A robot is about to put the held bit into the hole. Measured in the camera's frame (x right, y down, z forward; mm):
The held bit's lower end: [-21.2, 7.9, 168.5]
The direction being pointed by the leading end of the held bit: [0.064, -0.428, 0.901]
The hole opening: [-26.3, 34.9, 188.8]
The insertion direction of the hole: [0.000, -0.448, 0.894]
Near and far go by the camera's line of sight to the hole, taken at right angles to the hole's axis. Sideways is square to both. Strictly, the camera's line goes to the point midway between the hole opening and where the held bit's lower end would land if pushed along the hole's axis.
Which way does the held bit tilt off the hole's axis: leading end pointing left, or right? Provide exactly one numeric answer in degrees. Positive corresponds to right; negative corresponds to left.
4
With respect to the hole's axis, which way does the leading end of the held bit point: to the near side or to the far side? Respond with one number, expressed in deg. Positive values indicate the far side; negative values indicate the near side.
0
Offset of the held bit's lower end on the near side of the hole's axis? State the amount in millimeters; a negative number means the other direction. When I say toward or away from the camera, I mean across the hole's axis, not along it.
33.5
